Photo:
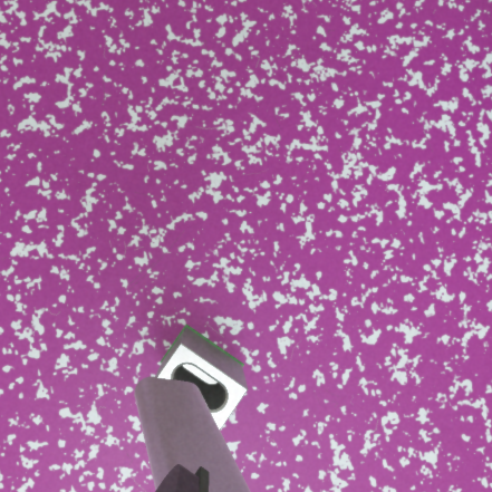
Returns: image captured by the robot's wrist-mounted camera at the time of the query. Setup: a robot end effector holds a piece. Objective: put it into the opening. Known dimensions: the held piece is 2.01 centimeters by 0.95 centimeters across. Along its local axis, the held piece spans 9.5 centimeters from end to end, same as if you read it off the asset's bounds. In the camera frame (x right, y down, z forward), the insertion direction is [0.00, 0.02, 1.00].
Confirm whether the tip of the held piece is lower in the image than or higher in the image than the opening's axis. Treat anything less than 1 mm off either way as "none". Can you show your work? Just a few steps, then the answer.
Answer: Tip at (167, 394), opening at (199, 387)
Gap along the axis ≈ 34.8 mm
Pushed straight in, it lands at (175, 372)
Its miss has a component of 15.7 px up in the image
Scale that way ≈ 2.85 px/mm
Offset = 15.7 / 2.85 = 5.5 mm
Answer: Higher
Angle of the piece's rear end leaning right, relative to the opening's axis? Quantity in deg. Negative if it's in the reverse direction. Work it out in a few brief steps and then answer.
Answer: Tip at (167, 394)
30 mm back along its center line: (184, 439)
If it were straight, that would be at (159, 421)
The difference has a component of 24.7 px right
At about 4.0 px/mm, that's 24.7 / 4.0 = 6.2 mm
Its rear end leans asin(6.2 / 30) = 12° that way, so its tip points left
Answer: 12
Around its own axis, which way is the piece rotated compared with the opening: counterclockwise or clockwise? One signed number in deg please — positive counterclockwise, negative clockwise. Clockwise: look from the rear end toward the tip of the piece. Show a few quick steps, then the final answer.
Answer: Across its tip, its midline runs from (135, 389) to (199, 399)
Matched to the opening, that would run from (140, 377) to (194, 410)
So it's rolled about 23° counterclockwise
Answer: 23
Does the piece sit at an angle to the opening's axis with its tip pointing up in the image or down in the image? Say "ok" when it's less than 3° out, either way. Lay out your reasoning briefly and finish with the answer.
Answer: Tip at (167, 394)
30 mm back along its center line: (184, 439)
If it were straight, that would be at (159, 421)
The difference has a component of 18.6 px down in the image
At about 4.02 px/mm, that's 18.6 / 4.02 = 4.6 mm
Its rear end leans asin(4.6 / 30) = 9° that way, so its tip points up in the image
Answer: Up
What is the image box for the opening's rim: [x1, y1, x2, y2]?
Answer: [172, 365, 225, 410]
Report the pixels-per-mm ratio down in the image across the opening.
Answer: 2.9
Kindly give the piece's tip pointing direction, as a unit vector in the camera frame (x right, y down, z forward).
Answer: [-0.20, -0.14, 0.97]
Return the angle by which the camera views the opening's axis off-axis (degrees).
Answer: 12
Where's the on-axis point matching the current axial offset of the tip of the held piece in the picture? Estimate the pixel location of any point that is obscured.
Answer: (196, 413)
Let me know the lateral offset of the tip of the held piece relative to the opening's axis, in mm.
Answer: 10.2
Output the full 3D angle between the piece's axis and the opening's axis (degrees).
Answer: 15
